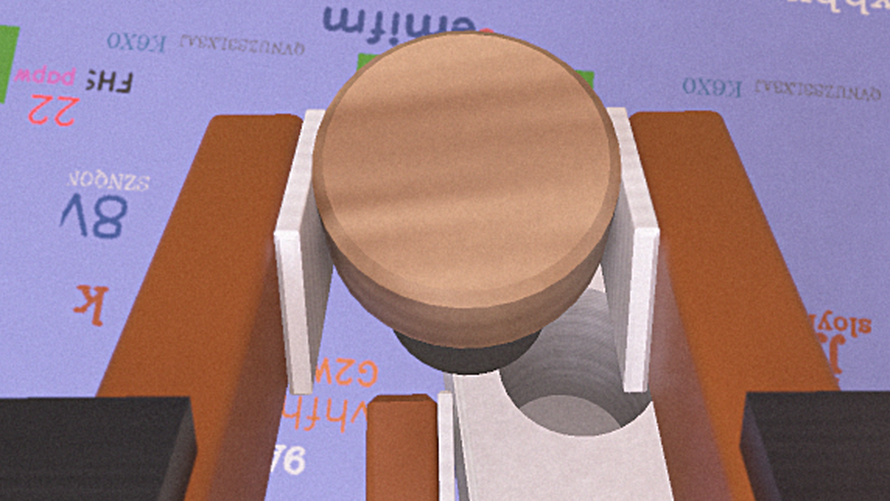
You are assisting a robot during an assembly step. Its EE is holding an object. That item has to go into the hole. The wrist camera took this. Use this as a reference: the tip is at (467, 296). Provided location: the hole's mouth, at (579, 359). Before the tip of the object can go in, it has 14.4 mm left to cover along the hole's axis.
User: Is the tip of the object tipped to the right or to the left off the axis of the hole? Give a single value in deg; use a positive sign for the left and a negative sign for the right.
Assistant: 1
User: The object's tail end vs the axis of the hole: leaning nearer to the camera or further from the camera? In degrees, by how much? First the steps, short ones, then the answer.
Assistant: If it were straight, the object would be seen about 28° from end-on
It's seen about 21° from end-on
Its tail end leans 28 - 21 = 7° nearer to the camera, so its tip points further from the camera
So: nearer, 7°
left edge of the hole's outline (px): (497, 352)
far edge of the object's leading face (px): (475, 222)
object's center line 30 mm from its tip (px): (466, 163)
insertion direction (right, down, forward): [0.00, 0.54, 0.84]
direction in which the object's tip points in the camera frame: [0.00, 0.42, 0.91]
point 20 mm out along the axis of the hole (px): (594, 270)
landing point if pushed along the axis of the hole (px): (467, 358)
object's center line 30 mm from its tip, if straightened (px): (466, 119)
